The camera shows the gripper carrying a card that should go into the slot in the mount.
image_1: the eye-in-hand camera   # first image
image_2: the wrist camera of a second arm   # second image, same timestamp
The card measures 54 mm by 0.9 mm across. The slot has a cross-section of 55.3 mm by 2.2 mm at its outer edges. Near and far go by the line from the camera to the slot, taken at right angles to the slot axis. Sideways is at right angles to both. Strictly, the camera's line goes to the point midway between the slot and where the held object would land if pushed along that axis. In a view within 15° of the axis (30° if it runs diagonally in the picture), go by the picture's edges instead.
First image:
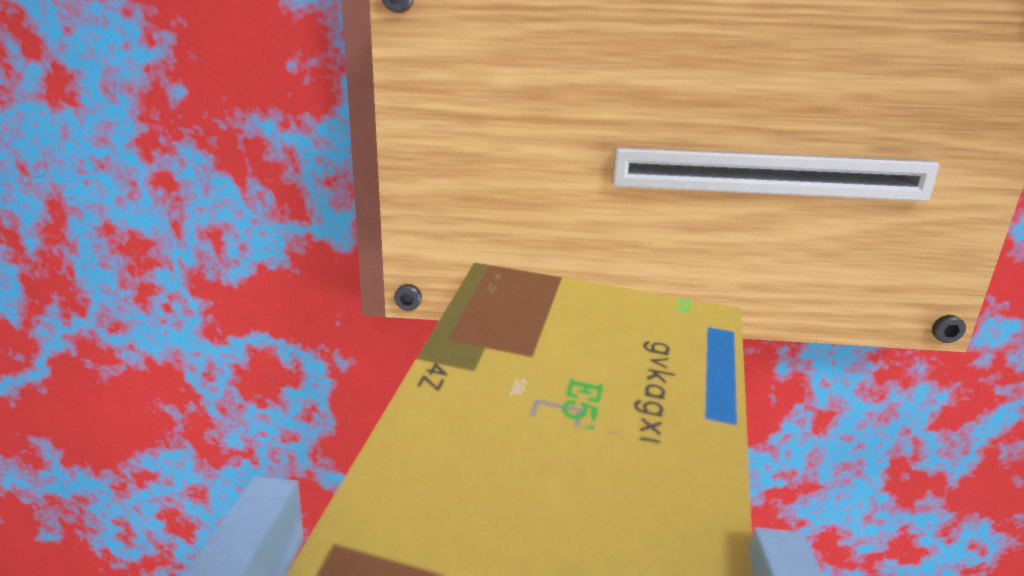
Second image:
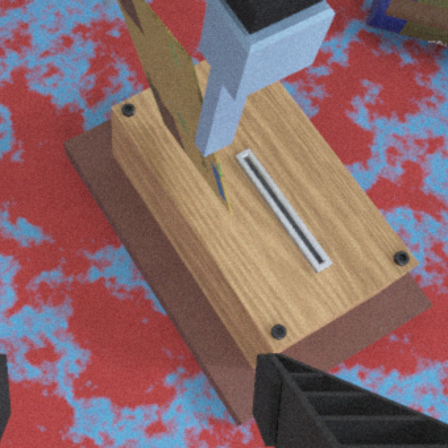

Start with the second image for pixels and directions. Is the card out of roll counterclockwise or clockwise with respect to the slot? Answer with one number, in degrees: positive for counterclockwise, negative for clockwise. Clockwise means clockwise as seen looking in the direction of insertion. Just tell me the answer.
-1.7
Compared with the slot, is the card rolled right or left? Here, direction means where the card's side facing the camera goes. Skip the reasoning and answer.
left
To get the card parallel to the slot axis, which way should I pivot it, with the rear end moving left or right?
right
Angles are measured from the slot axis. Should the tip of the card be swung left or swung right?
It should be swung left.
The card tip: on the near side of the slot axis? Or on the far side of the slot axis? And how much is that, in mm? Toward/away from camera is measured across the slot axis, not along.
0 mm
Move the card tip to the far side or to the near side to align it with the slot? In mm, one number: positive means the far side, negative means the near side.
0
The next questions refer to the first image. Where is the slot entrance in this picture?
(772, 175)
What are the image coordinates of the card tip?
(601, 285)
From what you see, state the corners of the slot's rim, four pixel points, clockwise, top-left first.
(630, 163), (921, 176), (918, 187), (629, 174)
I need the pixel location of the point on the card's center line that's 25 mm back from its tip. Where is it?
(579, 366)
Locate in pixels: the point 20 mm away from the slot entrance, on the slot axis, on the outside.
(812, 200)
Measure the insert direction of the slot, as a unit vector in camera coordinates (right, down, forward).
[0.08, -0.37, 0.93]
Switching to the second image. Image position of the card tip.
(197, 167)
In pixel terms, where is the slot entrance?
(282, 207)
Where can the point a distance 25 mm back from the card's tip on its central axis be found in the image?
(185, 131)
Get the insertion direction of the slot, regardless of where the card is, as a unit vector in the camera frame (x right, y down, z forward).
[-0.01, 0.27, 0.96]
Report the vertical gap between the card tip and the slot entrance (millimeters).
5 mm
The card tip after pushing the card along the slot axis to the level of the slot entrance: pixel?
(195, 173)
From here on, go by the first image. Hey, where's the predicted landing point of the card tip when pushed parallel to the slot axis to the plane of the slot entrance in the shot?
(600, 276)
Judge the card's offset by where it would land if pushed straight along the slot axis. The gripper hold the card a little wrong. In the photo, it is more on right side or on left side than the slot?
Left side
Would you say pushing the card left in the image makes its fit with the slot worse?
Yes
